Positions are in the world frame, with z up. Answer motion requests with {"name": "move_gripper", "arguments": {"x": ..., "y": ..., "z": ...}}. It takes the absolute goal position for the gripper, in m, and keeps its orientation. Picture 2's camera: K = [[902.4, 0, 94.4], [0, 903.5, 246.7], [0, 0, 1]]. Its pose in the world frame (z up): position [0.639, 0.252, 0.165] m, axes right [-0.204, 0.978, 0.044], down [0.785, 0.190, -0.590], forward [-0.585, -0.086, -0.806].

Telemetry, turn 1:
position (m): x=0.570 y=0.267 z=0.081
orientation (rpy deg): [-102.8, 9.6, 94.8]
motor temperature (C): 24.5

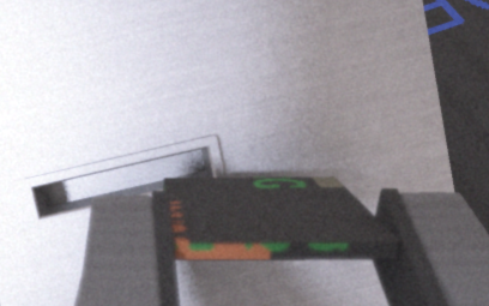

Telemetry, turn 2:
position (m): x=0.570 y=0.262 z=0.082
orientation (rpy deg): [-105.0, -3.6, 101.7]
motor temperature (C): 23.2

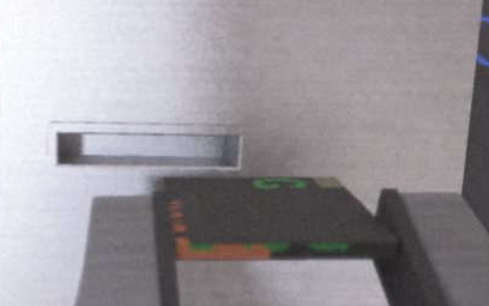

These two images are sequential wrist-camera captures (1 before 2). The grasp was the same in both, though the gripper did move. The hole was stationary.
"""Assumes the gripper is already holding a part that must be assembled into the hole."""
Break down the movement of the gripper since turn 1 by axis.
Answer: x=0.000 y=-0.005 z=0.001
